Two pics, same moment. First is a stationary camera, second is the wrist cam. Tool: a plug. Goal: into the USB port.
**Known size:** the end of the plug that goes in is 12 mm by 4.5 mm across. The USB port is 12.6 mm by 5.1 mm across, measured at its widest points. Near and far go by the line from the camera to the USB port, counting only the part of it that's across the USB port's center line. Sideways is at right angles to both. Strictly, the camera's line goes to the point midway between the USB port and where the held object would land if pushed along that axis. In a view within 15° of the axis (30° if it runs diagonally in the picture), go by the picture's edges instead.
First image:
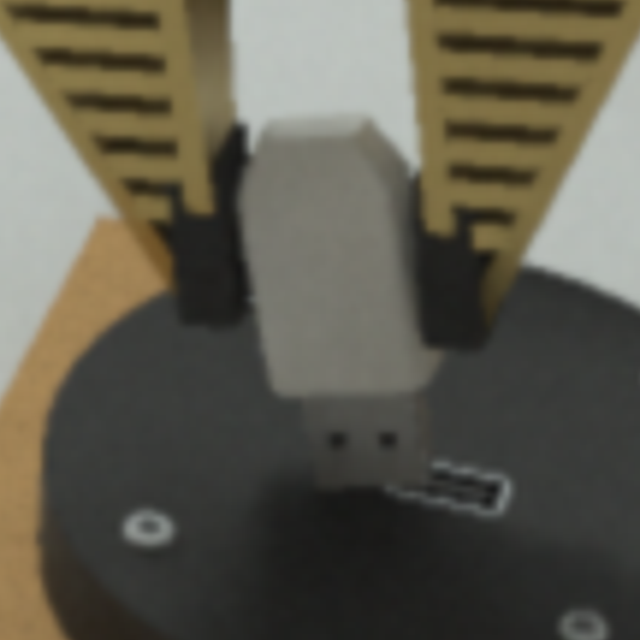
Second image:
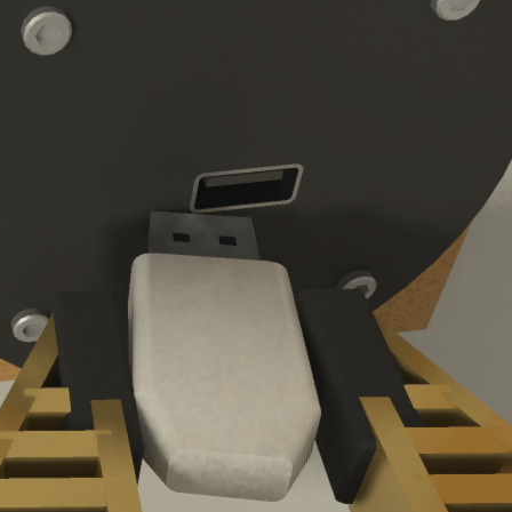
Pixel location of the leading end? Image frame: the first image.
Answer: (377, 478)
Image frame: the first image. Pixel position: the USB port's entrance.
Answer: (441, 484)
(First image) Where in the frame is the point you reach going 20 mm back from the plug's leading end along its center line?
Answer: (345, 305)
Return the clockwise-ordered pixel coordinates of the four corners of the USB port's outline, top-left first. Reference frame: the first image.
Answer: (388, 456), (506, 482), (495, 512), (376, 485)
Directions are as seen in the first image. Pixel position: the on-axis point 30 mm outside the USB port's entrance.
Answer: (471, 250)
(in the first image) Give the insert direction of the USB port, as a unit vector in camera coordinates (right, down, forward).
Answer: [0.00, 0.76, 0.65]
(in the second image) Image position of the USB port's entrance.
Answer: (246, 188)
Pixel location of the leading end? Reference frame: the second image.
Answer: (198, 228)
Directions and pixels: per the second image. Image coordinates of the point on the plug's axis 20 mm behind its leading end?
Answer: (211, 332)
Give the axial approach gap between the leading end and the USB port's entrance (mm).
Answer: 2.0
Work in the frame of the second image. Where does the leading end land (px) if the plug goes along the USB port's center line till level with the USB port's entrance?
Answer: (193, 218)
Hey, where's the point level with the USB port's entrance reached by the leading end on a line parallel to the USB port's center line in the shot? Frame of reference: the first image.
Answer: (375, 493)
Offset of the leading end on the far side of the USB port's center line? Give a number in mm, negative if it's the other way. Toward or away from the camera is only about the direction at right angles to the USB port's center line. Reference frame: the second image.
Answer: +0.3
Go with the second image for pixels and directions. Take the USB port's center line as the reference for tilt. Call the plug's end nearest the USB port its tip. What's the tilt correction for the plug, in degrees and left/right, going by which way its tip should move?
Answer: 10° left
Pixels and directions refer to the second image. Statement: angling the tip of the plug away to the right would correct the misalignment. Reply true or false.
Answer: false
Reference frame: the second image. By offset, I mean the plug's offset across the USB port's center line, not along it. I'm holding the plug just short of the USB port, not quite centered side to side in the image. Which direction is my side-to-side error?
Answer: Leftward.
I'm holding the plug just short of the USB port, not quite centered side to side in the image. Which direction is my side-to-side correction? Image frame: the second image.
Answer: Rightward.
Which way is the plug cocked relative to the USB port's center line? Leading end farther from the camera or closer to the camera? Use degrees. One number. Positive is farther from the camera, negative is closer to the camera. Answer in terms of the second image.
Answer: +15
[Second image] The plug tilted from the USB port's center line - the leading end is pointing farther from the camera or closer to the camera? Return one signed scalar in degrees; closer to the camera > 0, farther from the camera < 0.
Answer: -15
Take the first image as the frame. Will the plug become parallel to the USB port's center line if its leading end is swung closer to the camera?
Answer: No
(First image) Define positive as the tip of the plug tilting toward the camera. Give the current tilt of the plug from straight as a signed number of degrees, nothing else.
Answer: 11
